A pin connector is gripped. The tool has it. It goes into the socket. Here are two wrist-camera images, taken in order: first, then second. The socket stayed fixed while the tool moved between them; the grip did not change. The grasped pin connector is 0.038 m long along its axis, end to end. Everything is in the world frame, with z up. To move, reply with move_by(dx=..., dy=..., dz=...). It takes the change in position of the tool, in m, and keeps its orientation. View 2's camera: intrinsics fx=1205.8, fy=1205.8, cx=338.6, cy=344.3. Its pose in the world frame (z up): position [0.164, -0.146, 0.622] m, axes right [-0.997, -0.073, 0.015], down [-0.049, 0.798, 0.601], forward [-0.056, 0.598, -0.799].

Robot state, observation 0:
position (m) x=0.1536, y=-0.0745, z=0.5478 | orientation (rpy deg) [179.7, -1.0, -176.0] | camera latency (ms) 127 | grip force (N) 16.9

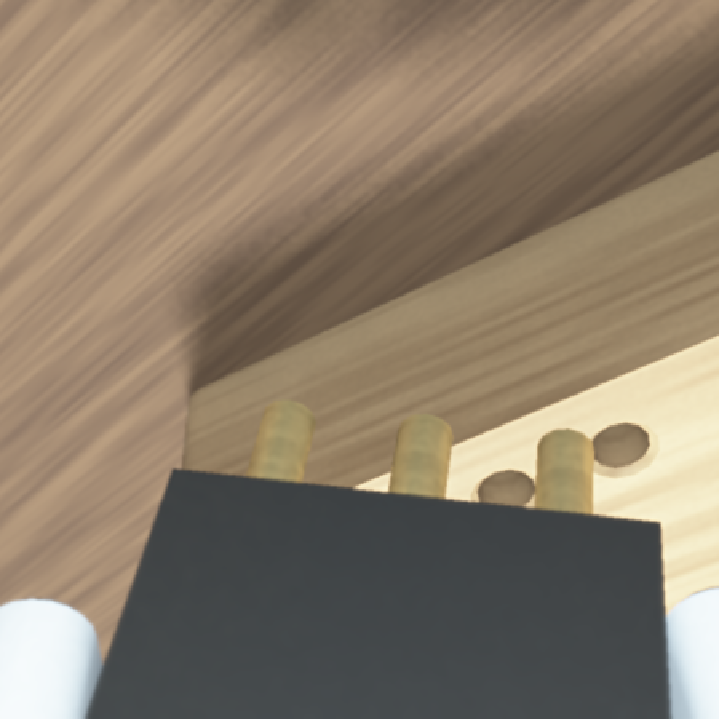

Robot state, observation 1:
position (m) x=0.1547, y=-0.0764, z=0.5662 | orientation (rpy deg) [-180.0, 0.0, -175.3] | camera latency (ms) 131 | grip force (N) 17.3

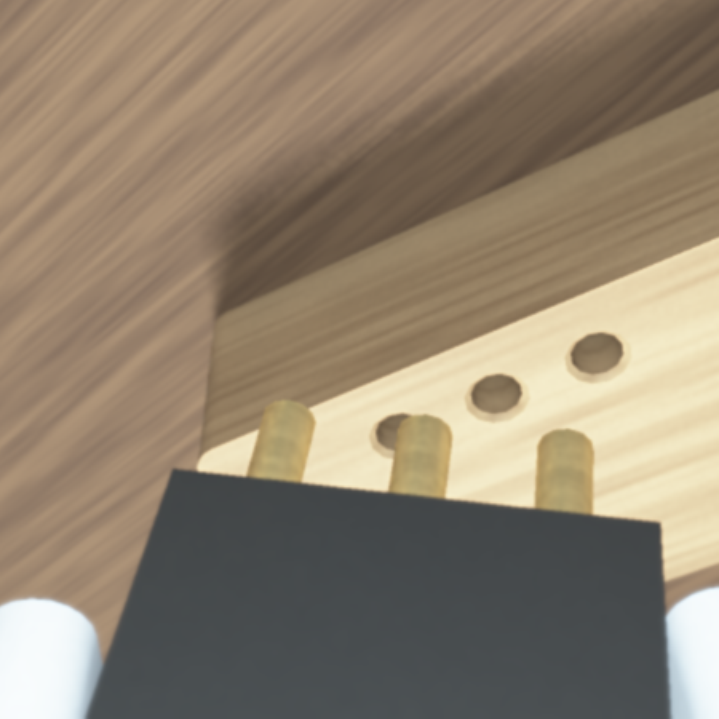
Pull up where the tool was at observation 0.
x=0.1536, y=-0.0745, z=0.5478
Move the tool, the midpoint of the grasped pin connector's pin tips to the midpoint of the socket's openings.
move_by(dx=-0.0118, dy=0.0161, dz=-0.0252)
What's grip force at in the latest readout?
17.3 N
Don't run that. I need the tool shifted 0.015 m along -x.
move_by(dx=-0.0150, dy=0.0000, dz=0.0000)
